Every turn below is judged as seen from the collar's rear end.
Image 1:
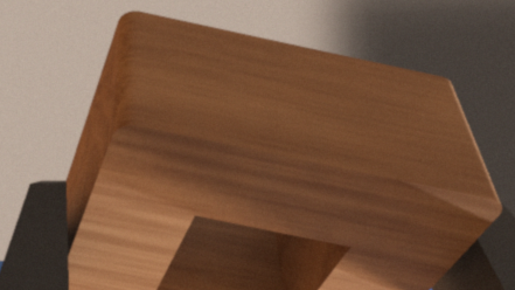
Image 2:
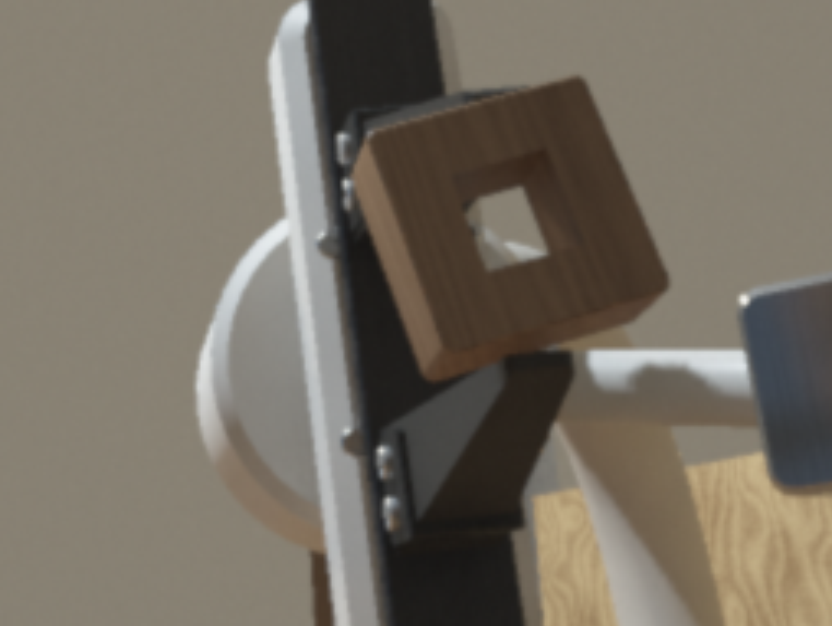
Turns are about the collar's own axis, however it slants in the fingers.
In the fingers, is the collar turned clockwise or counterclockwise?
Clockwise
